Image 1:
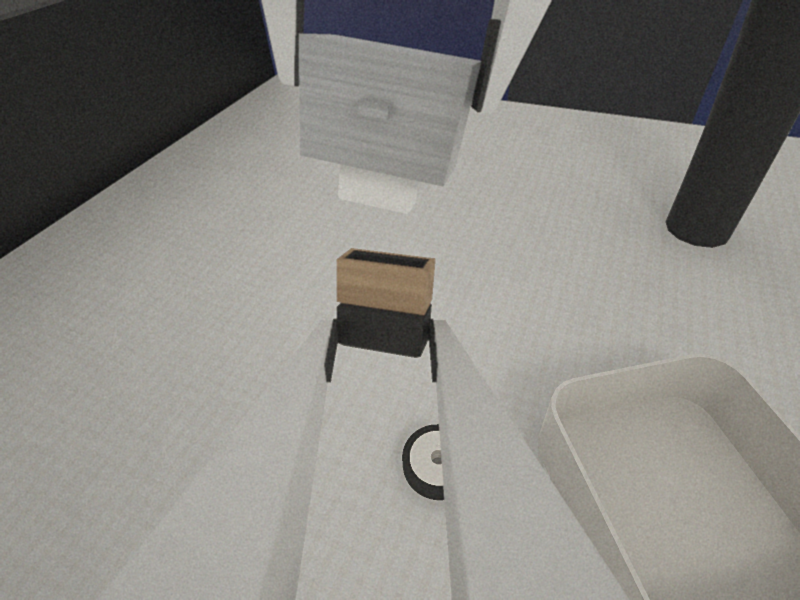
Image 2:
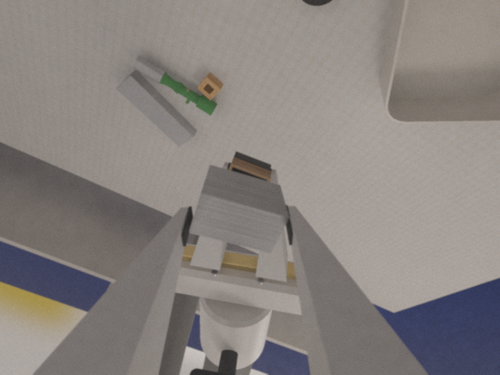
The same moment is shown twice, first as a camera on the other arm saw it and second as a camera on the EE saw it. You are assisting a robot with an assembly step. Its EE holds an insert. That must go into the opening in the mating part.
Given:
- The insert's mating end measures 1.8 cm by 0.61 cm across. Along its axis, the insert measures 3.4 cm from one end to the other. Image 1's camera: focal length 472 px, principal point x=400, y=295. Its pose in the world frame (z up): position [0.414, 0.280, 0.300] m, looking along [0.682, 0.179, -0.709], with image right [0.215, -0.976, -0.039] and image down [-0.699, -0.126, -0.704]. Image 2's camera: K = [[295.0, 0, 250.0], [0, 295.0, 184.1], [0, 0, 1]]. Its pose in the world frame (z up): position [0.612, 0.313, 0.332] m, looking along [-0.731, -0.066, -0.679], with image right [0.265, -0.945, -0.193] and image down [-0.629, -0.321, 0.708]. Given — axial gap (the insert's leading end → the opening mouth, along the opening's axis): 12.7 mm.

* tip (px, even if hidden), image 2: x=239, y=180

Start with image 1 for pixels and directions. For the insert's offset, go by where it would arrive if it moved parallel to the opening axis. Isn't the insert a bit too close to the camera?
No

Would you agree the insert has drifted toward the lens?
No
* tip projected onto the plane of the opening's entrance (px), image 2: x=242, y=170
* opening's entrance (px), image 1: x=387, y=258
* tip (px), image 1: x=376, y=202

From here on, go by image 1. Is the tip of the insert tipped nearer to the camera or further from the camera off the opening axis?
further

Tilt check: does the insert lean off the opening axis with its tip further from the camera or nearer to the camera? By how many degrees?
further, 9°
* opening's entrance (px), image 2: x=247, y=179
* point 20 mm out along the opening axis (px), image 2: x=244, y=195

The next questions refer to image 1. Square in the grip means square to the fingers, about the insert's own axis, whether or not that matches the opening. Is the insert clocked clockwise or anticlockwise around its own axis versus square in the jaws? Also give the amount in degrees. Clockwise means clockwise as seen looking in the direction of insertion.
clockwise, 19°
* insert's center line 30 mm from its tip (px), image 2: x=238, y=219
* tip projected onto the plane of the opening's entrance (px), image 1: x=374, y=252
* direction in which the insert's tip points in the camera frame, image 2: [-0.01, -0.53, 0.85]

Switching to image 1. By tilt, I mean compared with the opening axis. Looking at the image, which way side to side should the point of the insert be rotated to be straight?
Right

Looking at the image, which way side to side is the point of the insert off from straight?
Left

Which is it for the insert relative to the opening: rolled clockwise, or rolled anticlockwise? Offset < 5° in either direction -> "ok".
ok
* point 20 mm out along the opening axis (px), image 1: x=390, y=175

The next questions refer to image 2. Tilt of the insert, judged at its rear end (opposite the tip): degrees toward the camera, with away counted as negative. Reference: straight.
-8°

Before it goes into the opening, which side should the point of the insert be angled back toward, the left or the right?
It should be angled back toward the right.

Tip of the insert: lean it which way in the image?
Right
